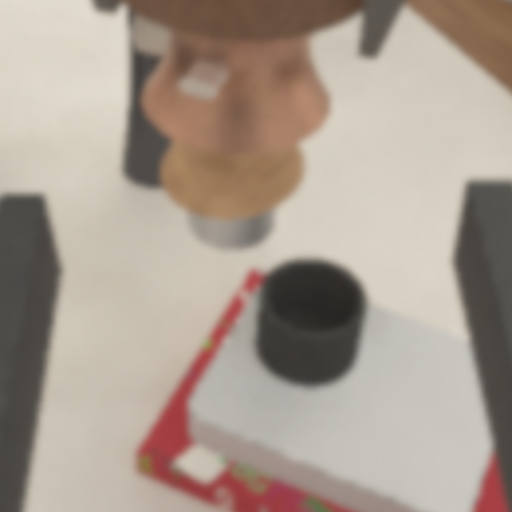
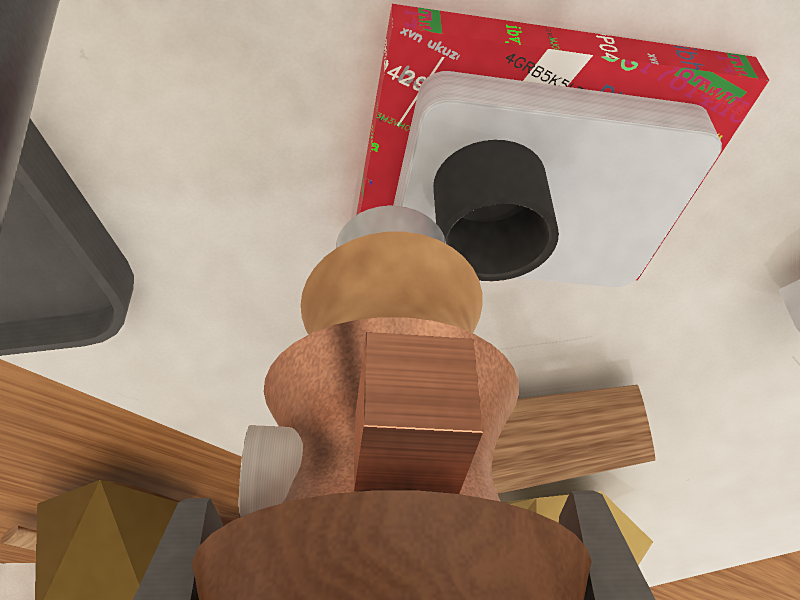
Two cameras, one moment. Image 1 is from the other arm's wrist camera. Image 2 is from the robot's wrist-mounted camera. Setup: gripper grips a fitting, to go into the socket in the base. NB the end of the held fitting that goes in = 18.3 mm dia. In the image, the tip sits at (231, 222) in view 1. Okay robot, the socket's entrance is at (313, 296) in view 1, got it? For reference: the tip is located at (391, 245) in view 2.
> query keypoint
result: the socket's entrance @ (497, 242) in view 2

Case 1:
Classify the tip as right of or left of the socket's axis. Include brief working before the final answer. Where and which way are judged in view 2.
Tip at (391, 245), socket at (497, 242)
Gap along the axis ≈ 7.7 mm
Pushed straight in, it lands at (390, 212)
Its miss has a component of 104.4 px left
Scale that way ≈ 5.63 px/mm
Offset = 104.4 / 5.63 = 18.5 mm
So: left

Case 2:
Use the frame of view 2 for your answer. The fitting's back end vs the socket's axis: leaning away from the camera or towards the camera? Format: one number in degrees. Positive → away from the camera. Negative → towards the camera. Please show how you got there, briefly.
Tip at (391, 245)
50 mm back along its center line: (392, 534)
If it were straight, that would be at (397, 542)
The difference has a component of 7.7 px towards the camera
At about 3.09 px/mm, that's 7.7 / 3.09 = 2.5 mm
Its back end leans asin(2.5 / 50) = 3° that way, so its tip points away from the camera
So: -3

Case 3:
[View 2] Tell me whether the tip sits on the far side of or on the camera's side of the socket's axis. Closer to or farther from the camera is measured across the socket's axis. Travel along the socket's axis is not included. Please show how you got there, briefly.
View 2: tip at (391, 245), socket at (497, 242)
View 1: tip at (231, 222), socket at (313, 296)
Let g be the gap along the axis, d the offset away from view 2's camera, and s the offset to the right in view 2
s ≈ -18.5 mm
In view 2 it looks -2.3 mm out along the axis: 0.74 g + 0.67 d + 0.06 s = -2.3
In view 1 it looks 12.6 mm out along the axis: 0.68 g - 0.73 d = 12.6
Solving: g = 7.6 mm, d = -10.2 mm
So: camera's side

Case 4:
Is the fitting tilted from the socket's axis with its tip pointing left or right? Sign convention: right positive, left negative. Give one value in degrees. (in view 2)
0
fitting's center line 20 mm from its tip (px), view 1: (234, 143)
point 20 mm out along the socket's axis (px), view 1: (322, 224)
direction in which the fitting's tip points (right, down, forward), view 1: [-0.01, 0.77, 0.64]
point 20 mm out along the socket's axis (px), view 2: (510, 330)
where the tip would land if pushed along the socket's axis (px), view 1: (229, 249)

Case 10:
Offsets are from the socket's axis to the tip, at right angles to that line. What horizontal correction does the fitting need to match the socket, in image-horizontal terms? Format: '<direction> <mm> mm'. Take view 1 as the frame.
right 17.9 mm
